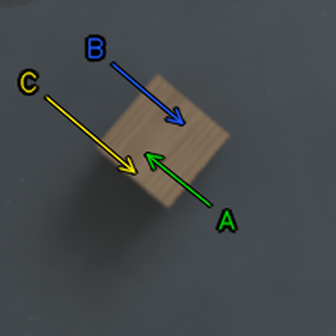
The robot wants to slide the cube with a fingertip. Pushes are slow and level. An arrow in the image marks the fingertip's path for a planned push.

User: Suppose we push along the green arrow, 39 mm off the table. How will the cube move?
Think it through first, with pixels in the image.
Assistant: The push goes from (209, 205) to (147, 154).
In the image, it goes mostly left.
The center of mass is at (162, 144).
The push's line passes below the center of mass.
Pushing left, below the center of mass, turns it clockwise.
Answer: It slides, and turns clockwise by about 40° (seen from above).
